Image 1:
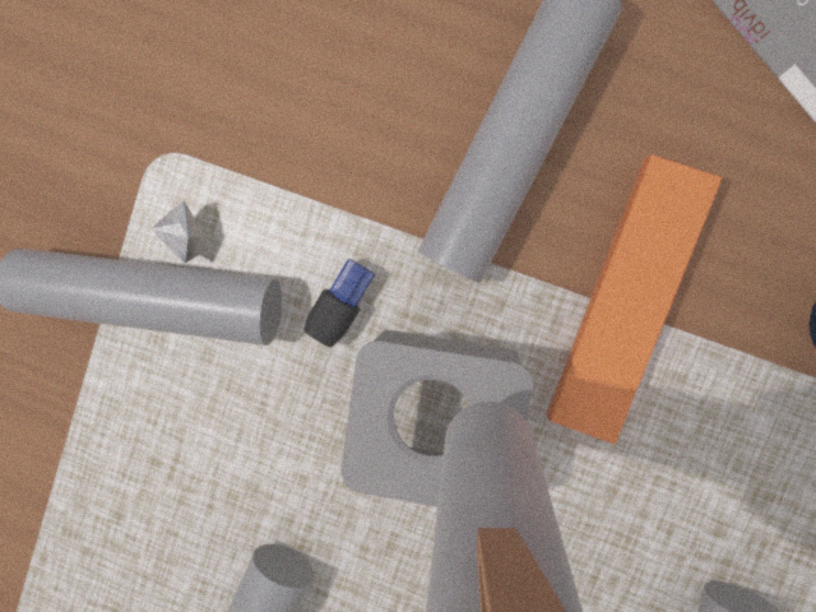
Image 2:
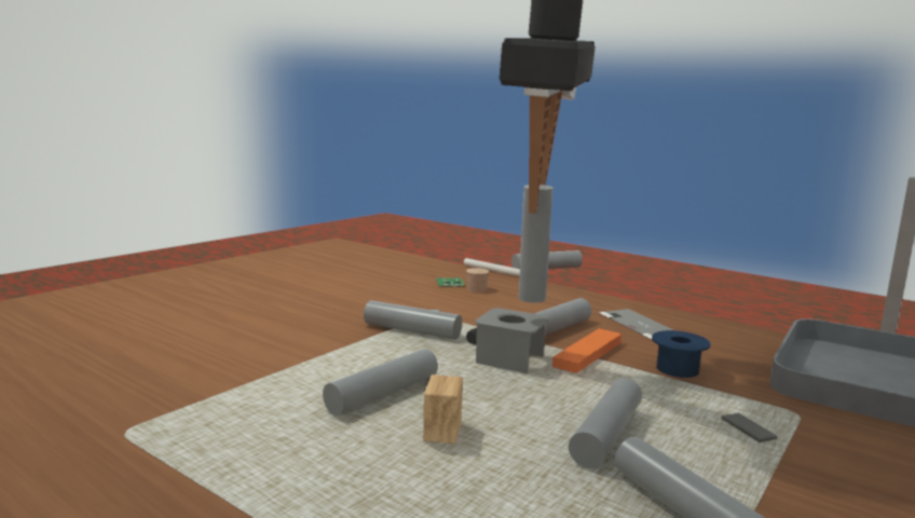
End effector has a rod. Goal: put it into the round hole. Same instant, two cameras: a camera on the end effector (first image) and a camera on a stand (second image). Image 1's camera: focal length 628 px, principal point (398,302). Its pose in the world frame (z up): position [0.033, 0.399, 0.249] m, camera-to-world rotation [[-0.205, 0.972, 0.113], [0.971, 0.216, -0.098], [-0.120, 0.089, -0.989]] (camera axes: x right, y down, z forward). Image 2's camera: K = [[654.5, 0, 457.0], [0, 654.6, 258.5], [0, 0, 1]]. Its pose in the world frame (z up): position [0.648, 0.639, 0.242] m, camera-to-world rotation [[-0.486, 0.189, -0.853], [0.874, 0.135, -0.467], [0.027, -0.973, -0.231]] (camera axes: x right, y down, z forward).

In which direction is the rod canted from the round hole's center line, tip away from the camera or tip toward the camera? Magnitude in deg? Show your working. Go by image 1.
If it were straight, the rod would be seen about 18° from end-on
It's seen about 20° from end-on
Its rear end leans 20 - 18 = 2° away from the camera, so its tip points toward the camera
=> toward, 2 deg
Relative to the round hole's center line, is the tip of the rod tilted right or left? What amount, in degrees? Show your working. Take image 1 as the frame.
Tip at (489,443)
30 mm back along its center line: (492,486)
If it were straight, that would be at (491,481)
The difference has a component of 1.2 px right
At about 4.04 px/mm, that's 1.2 / 4.04 = 0.3 mm
Its rear end leans asin(0.3 / 30) = 1° that way, so its tip points left
=> left, 1 deg
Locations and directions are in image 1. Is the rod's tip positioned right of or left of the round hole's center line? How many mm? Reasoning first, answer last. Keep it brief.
Tip at (489,443), round hole at (432,419)
Gap along the axis ≈ 22.4 mm
Pushed straight in, it lands at (487,422)
Its miss has a component of 55.5 px right
Scale that way ≈ 3.0 px/mm
Offset = 55.5 / 3.0 = 18.5 mm
=> right, 18.5 mm
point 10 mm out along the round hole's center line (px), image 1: (430,427)
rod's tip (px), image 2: (532,298)
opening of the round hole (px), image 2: (512,318)
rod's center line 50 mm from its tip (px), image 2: (535,247)
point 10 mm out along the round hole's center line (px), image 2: (512,308)
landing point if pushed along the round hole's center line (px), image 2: (531,320)
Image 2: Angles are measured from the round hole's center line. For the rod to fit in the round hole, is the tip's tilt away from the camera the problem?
Yes
